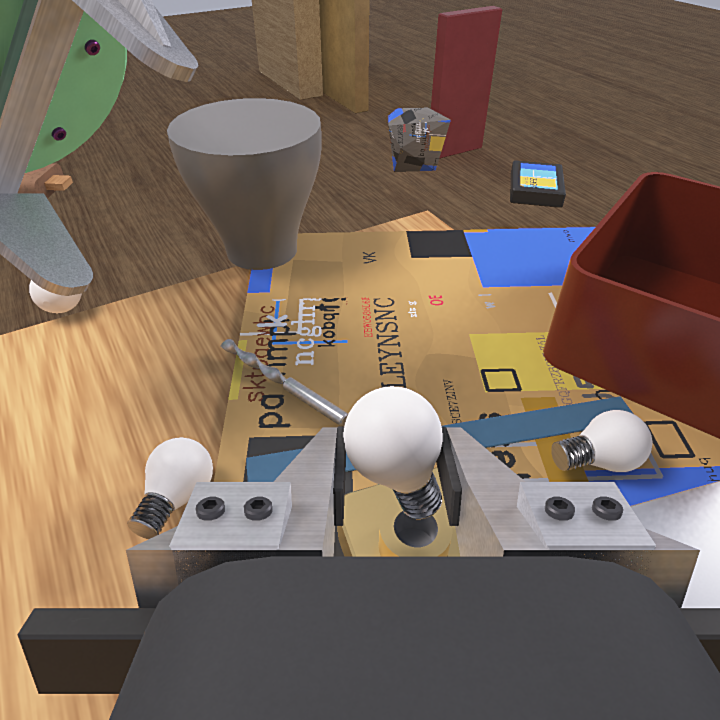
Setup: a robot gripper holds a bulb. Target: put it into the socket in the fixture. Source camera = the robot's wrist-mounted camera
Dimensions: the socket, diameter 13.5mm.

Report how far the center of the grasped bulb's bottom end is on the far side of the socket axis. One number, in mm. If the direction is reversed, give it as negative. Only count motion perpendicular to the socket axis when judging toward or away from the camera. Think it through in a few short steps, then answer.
Leading end at x=422, y=502, socket at x=415, y=527
Gap along the axis ≈ 18.9 mm
Pushed straight in, it lands at x=417, y=538
Its miss has a component of 10.6 px towards the camera
Scale that way ≈ 2.96 px/mm
Offset = 10.6 / 2.96 = 3.6 mm
Answer: -3.6

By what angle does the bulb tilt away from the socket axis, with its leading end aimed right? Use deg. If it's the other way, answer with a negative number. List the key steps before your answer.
Leading end at x=422, y=502
30 mm back along its center line: x=388, y=426
If it were straight, that would be at x=431, y=432
The difference has a component of 43.9 px left
At about 4.11 px/mm, that's 43.9 / 4.11 = 10.7 mm
Its back end leans asin(10.7 / 30) = 21° that way, so its leading end points right
Answer: +21

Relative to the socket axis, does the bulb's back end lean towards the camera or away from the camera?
away

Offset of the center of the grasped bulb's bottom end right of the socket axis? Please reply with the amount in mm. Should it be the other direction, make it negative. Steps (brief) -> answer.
Leading end at x=422, y=502, socket at x=415, y=527
Gap along the axis ≈ 18.9 mm
Pushed straight in, it lands at x=417, y=538
Its miss has a component of 3.4 px right
Scale that way ≈ 3.35 px/mm
Offset = 3.4 / 3.35 = 1.0 mm
Answer: +1.0
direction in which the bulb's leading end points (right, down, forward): [0.34, 0.76, 0.55]
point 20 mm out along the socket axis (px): x=420, y=489
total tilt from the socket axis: 21°
